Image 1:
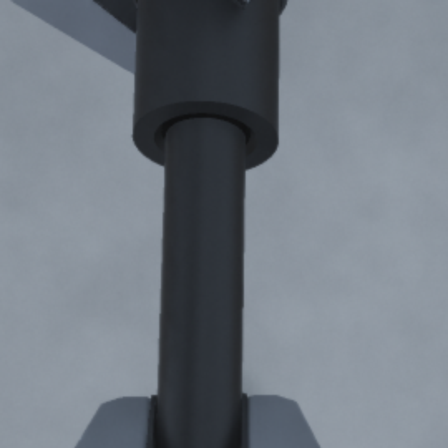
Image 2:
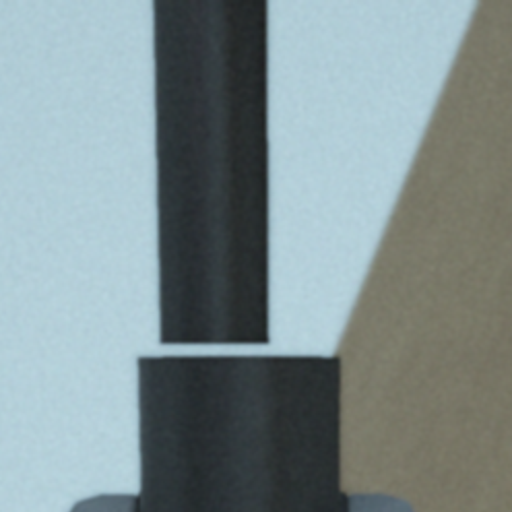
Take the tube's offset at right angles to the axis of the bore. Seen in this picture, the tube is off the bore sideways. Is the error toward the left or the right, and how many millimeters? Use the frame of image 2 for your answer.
Toward the left, 2.8 mm
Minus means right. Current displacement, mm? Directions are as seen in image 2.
2.8 mm
